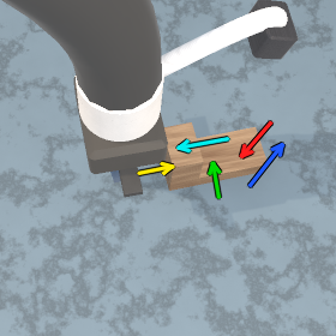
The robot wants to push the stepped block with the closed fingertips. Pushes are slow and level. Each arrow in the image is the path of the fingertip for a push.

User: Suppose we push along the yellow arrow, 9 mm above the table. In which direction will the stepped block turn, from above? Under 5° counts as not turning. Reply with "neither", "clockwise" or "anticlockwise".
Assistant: neither
